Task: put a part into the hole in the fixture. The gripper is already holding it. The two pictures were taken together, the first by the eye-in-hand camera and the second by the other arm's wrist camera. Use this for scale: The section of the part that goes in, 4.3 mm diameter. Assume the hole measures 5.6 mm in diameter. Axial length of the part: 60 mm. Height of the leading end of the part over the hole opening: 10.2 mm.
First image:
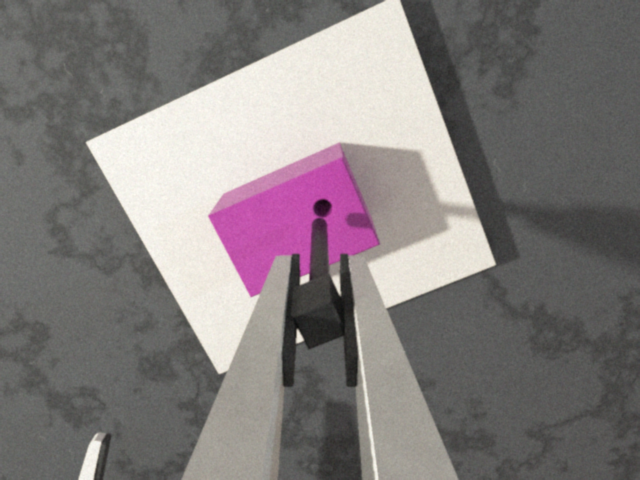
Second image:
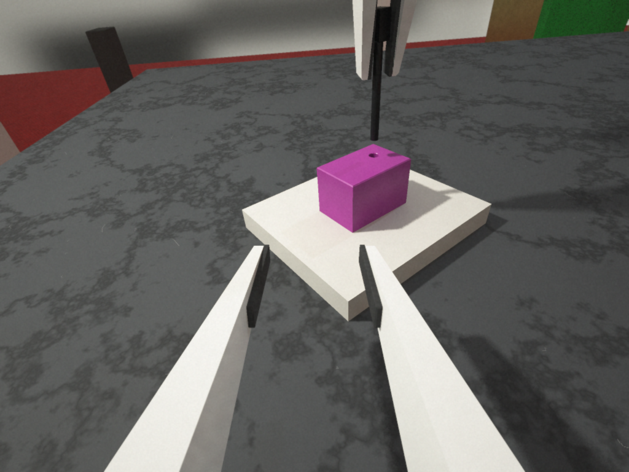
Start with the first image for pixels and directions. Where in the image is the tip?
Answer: [319, 225]
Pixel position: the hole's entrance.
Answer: [323, 208]
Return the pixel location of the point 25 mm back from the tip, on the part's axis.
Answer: [319, 256]
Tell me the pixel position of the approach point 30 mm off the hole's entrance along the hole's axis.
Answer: [323, 241]
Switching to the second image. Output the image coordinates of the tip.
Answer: [374, 139]
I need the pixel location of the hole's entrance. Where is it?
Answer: [373, 155]
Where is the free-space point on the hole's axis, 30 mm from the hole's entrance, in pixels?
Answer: [376, 100]
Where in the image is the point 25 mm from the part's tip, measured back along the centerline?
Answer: [376, 90]
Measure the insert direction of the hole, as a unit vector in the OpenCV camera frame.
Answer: [0.07, 0.78, 0.62]
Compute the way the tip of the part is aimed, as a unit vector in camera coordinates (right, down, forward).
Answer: [0.07, 0.78, 0.62]
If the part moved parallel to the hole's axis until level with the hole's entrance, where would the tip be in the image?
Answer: [373, 156]
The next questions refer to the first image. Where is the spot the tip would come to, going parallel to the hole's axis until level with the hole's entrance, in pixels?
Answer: [319, 215]
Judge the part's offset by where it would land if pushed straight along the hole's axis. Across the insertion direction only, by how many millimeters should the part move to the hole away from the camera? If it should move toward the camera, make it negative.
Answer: -2.0 mm
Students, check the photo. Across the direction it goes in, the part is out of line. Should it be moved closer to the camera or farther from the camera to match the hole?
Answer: Closer
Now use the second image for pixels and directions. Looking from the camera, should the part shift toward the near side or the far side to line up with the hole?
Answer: Far side
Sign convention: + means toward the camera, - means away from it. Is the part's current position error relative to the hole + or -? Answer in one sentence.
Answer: The error is +.
